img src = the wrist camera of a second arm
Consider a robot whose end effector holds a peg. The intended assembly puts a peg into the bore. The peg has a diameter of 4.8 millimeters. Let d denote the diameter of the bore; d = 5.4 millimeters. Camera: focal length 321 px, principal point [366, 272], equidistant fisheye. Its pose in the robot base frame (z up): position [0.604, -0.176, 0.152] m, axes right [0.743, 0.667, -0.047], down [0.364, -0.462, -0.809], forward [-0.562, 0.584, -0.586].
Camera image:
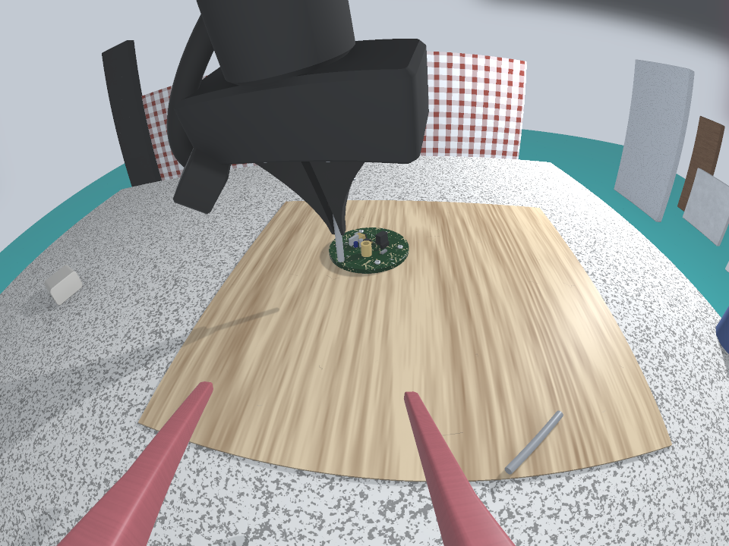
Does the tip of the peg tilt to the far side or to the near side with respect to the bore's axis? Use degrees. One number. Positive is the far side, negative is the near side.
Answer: 0
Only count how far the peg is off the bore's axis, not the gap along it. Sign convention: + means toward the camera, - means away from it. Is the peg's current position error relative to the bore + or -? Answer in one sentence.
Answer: The error is +.
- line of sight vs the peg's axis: 57 degrees
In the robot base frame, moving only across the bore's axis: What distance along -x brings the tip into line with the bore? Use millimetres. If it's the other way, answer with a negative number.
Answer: 13.4
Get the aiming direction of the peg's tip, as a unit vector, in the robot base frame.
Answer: [0.00, 0.00, -1.00]
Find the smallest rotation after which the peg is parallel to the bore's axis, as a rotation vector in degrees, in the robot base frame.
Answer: [0, 0, 0]
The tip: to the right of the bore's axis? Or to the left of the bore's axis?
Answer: left
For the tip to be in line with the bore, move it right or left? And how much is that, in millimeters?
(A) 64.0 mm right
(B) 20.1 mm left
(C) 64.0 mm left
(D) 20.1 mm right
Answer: D
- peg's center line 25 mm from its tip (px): [337, 229]
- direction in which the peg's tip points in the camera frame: [0.05, 0.81, 0.58]
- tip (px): [341, 260]
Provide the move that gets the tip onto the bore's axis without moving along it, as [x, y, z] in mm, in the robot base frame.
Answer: [-13.4, 40.9, 0.0]
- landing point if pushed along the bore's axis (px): [342, 271]
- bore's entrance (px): [366, 243]
